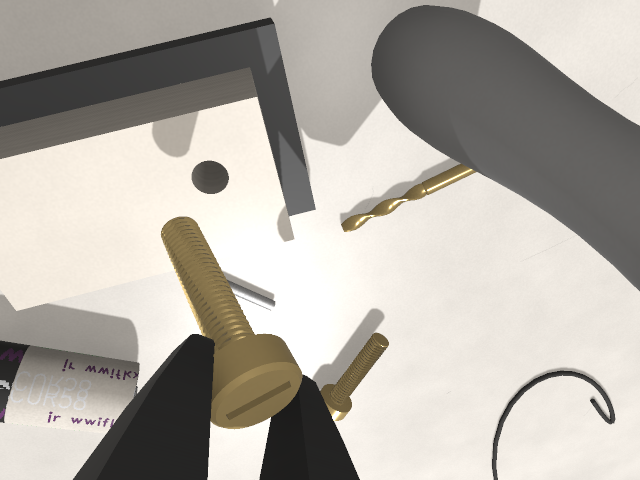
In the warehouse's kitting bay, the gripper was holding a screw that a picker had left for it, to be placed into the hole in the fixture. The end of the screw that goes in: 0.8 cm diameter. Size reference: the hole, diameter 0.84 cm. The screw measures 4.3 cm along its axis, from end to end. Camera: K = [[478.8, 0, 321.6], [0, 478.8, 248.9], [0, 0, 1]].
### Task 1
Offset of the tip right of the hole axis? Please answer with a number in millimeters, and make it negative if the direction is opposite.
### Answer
-6
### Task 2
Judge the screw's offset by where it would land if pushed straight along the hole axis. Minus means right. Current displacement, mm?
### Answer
6 mm
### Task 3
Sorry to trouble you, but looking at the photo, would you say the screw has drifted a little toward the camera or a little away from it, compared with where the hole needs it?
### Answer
away
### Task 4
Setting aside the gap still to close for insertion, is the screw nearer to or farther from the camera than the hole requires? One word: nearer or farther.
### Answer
farther
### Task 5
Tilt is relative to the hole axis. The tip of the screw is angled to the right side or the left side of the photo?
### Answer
It is angled to the left side.
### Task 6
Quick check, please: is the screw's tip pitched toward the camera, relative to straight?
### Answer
Yes
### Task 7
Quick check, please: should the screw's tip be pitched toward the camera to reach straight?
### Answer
No
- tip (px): (179, 230)
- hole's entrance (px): (210, 177)
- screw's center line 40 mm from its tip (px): (252, 385)
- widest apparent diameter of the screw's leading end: 38 px
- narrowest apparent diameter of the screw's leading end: 28 px
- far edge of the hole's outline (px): (208, 194)
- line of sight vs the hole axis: 25°
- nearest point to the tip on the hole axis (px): (209, 209)
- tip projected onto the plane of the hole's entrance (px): (183, 196)
